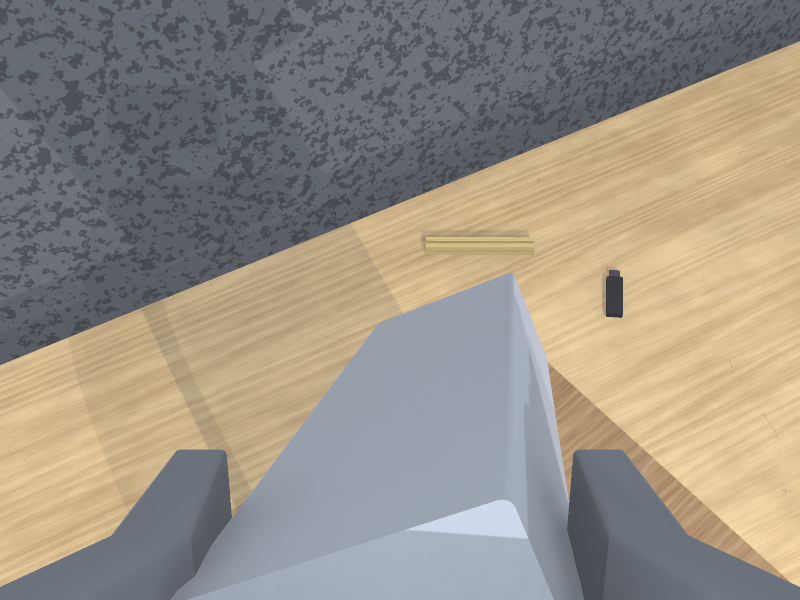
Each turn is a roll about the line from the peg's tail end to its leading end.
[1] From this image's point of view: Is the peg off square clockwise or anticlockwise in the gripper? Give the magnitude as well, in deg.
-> 23 degrees anticlockwise
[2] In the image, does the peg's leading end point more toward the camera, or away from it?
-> away
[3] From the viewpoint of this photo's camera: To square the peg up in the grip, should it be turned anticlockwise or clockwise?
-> clockwise
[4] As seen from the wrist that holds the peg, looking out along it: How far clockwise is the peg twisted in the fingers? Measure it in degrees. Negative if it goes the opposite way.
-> -23
